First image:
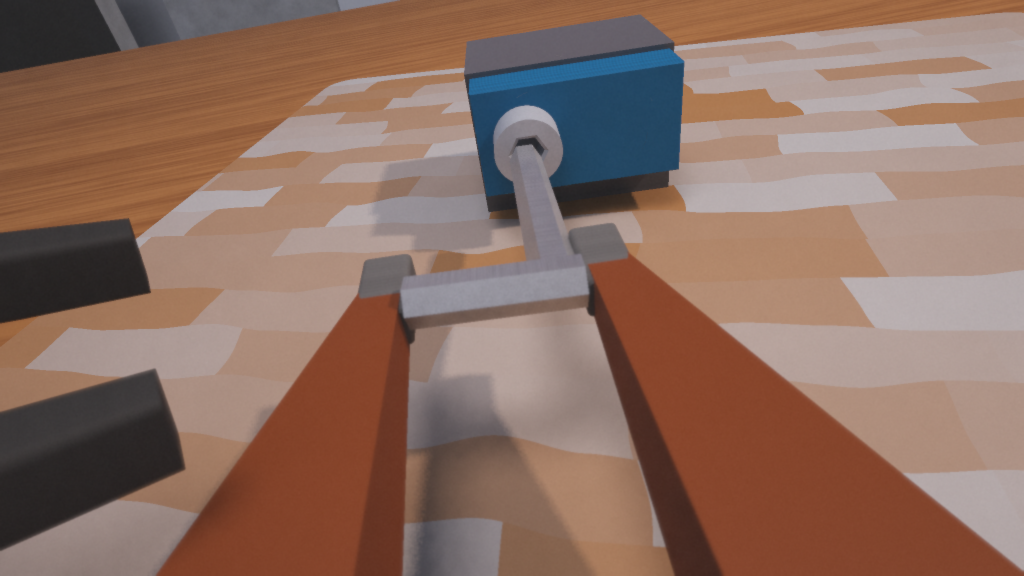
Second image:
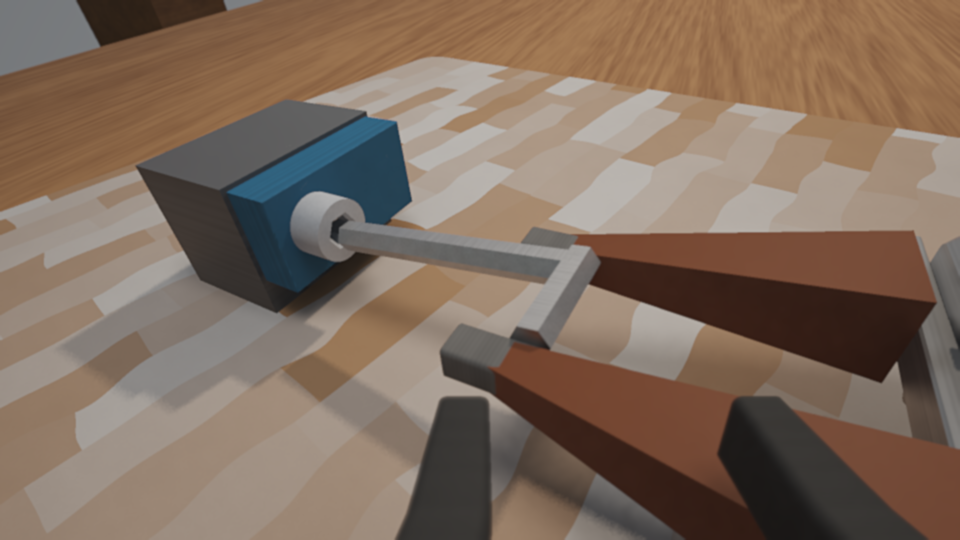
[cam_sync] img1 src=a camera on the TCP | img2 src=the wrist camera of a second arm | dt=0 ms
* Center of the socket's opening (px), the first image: [528, 153]
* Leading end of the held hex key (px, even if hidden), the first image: [525, 158]
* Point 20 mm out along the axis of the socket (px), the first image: [533, 180]
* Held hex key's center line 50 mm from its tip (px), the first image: [541, 219]
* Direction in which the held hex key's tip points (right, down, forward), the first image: [-0.04, -0.49, 0.87]
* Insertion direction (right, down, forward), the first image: [-0.04, -0.59, 0.81]
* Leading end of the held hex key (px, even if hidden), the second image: [347, 235]
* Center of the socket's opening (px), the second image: [342, 230]
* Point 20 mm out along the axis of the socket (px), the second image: [388, 244]
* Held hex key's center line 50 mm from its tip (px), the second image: [472, 254]
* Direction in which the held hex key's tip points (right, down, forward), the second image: [-0.86, -0.15, 0.49]
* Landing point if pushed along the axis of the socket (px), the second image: [340, 233]
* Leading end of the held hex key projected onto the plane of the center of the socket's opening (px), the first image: [524, 154]
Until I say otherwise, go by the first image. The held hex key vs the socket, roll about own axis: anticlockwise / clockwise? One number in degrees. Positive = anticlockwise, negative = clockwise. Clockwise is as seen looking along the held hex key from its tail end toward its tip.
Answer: -1
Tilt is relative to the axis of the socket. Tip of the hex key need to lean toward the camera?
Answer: Yes
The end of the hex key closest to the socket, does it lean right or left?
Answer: It leans left.
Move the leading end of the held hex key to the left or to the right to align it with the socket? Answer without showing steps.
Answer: Right
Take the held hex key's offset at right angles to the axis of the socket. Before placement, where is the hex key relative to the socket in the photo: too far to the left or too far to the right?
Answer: It's too far to the left.
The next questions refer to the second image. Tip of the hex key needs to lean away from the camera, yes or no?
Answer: No
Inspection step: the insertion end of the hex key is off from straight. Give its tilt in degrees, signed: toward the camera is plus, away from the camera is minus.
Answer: -4°
